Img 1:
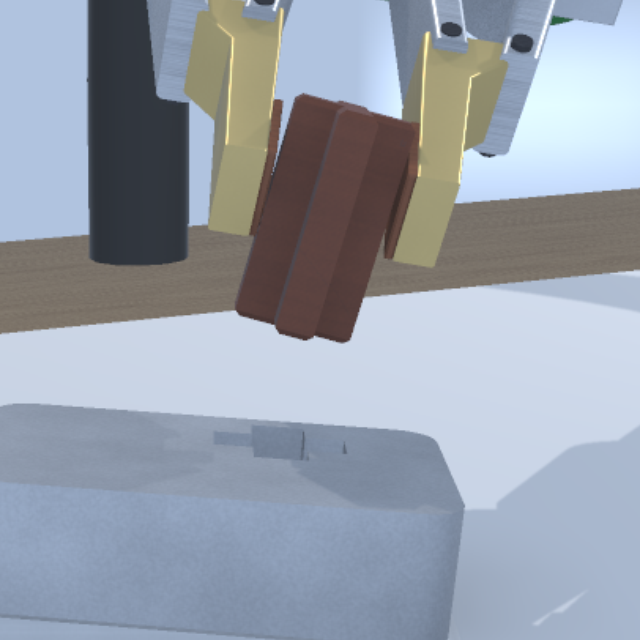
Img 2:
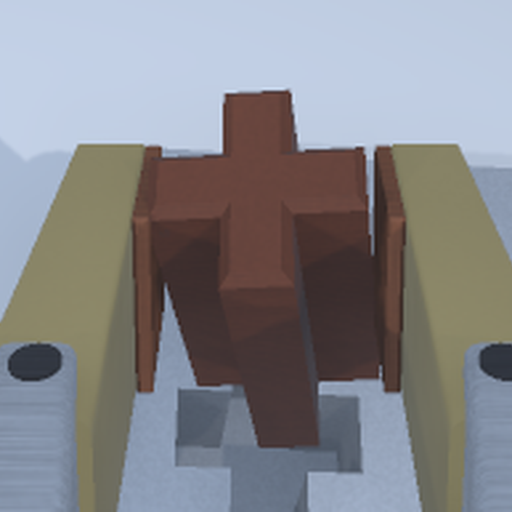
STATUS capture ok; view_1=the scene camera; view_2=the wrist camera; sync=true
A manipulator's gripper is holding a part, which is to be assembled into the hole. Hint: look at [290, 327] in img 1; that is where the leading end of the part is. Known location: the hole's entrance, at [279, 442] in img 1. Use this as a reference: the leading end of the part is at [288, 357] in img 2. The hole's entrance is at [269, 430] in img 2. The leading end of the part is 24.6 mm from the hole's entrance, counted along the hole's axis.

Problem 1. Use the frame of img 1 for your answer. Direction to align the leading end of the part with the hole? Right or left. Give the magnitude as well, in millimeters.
0.0 mm
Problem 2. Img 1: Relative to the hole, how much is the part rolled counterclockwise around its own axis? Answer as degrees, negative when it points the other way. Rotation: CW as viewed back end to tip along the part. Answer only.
0
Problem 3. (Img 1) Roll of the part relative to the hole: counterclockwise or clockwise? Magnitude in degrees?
0°
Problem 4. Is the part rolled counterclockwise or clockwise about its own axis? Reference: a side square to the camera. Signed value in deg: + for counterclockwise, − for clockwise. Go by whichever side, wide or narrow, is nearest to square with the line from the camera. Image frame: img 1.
5
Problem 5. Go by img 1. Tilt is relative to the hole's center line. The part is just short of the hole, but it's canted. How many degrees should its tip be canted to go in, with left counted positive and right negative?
-11°
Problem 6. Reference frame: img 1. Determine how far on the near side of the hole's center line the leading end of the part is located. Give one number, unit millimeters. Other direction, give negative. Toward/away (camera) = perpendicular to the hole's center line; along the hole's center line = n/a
0.2
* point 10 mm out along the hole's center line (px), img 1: [283, 395]
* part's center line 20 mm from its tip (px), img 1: [318, 233]
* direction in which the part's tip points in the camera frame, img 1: [-0.25, 0.92, 0.31]
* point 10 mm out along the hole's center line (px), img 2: [276, 403]
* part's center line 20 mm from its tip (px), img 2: [275, 288]
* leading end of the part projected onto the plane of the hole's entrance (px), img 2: [269, 429]
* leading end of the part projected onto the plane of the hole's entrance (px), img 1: [279, 442]
